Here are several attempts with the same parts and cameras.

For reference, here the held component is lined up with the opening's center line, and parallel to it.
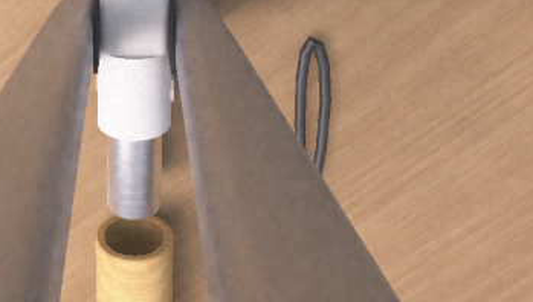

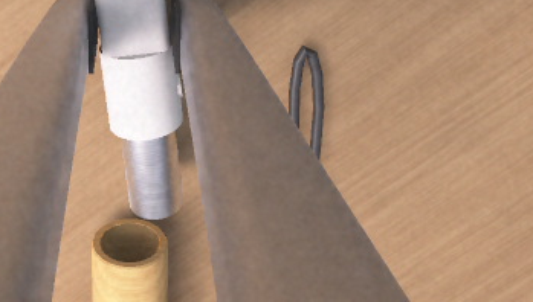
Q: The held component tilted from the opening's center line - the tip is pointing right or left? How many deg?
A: right, 7 degrees
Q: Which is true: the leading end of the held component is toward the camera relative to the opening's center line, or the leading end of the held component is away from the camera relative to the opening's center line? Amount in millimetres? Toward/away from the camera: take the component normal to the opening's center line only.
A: toward, 1.6 mm

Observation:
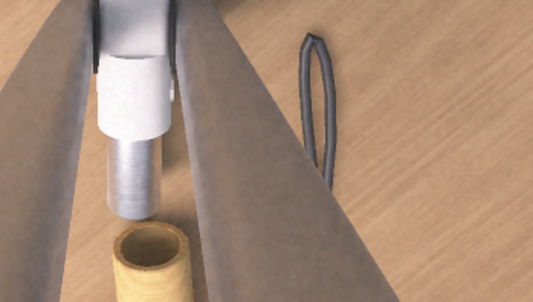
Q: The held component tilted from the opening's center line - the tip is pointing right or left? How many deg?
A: left, 5 degrees
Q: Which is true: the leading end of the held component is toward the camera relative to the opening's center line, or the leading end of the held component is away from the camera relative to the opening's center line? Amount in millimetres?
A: away, 0.7 mm

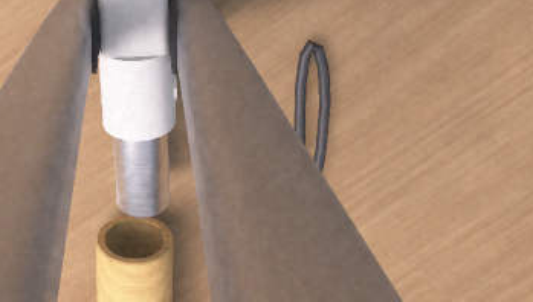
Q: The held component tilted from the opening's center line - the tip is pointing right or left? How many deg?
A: right, 3 degrees
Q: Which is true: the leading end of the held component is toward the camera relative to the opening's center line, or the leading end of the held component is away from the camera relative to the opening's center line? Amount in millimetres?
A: away, 0.9 mm

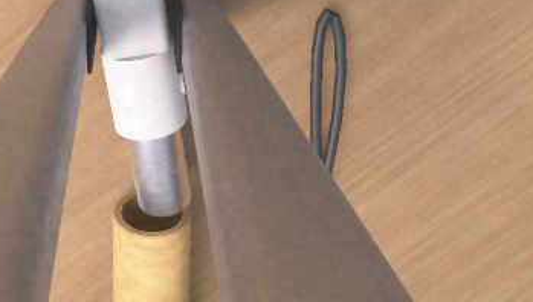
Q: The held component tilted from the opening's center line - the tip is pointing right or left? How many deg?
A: right, 9 degrees
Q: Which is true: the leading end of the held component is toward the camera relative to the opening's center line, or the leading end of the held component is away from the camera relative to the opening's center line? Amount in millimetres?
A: away, 1.2 mm

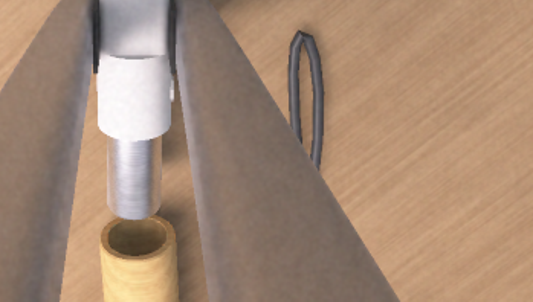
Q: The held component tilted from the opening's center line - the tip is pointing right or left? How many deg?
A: left, 3 degrees
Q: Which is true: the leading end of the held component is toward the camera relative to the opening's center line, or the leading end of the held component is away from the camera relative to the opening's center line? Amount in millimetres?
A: toward, 1.9 mm

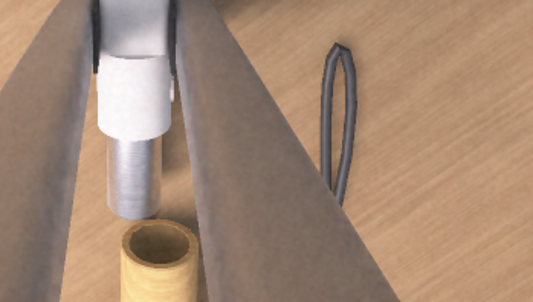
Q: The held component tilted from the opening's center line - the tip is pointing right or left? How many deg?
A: 0 degrees
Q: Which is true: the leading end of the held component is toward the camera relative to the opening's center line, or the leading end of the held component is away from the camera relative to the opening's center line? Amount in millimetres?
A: away, 1.2 mm

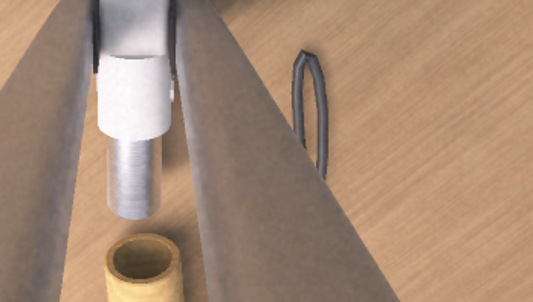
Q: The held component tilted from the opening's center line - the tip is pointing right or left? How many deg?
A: left, 4 degrees
